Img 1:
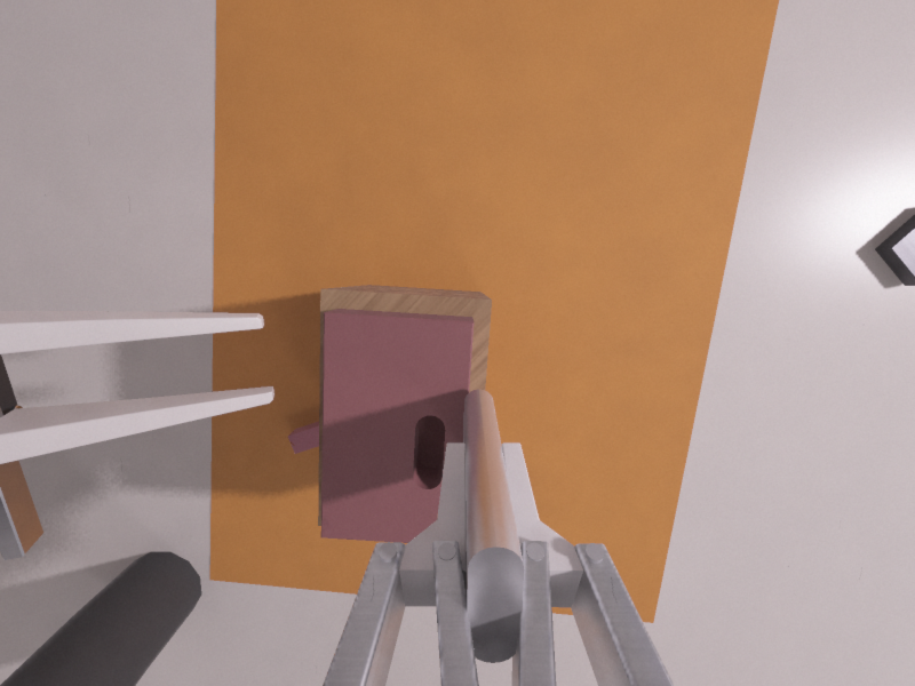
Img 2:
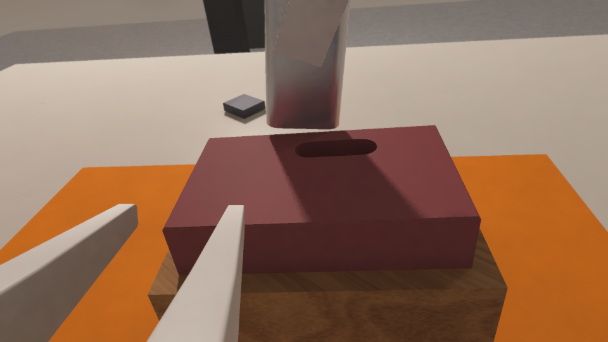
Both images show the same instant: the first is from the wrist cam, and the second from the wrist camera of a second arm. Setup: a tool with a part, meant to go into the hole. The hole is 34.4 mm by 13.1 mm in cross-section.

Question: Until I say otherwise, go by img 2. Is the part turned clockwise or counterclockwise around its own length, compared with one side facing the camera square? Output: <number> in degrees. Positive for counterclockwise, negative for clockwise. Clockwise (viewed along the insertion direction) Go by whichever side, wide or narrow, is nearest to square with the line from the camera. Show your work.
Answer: Across its tip, its midline runs from (266, 121) to (338, 123)
Square to the camera, that would run from (266, 121) to (338, 124)
So it's rolled about 1° counterclockwise
Final answer: 1
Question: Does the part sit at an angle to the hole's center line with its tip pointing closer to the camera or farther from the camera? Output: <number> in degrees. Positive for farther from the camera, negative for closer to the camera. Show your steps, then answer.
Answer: If it were straight, the part would be seen about 63° from end-on
It's seen about 63° from end-on
Its rear end leans 63 - 63 = 0°
Final answer: 0
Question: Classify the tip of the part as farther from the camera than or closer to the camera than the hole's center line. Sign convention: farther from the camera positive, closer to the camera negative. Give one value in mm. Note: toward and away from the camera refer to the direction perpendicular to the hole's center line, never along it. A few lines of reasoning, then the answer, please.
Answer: Img 2: tip at (302, 122), hole at (335, 147)
Img 1: tip at (478, 425), hole at (429, 453)
Let g be the gap along the axis, d the offset away from img 2's camera, and s the offset to the right in img 2
s ≈ -13.5 mm
In img 2 it looks 12.6 mm out along the axis: 0.86 g + 0.51 d + 0.02 s = 12.6
In img 1 it looks 18.9 mm across the axis (right is positive): 0.98 d + 0.17 s = 18.9
Solving: g = 2.1 mm, d = 21.6 mm
Final answer: 21.6
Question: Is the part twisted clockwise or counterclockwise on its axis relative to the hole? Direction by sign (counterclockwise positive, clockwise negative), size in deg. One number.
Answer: 4
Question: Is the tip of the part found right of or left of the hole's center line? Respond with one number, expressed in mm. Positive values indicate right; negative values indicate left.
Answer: -13.5
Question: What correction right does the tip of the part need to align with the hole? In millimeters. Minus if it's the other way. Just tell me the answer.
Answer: 13.5
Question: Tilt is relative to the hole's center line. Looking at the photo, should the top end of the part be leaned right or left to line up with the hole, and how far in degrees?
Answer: Left, 7°
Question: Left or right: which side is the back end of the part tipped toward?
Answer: Right
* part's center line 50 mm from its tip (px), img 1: (485, 501)
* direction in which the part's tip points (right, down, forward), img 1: [0.01, -0.28, 0.96]
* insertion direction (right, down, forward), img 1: [0.01, -0.16, 0.99]
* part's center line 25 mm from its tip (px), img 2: (304, 70)
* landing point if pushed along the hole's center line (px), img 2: (303, 127)
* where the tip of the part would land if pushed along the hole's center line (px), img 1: (478, 423)
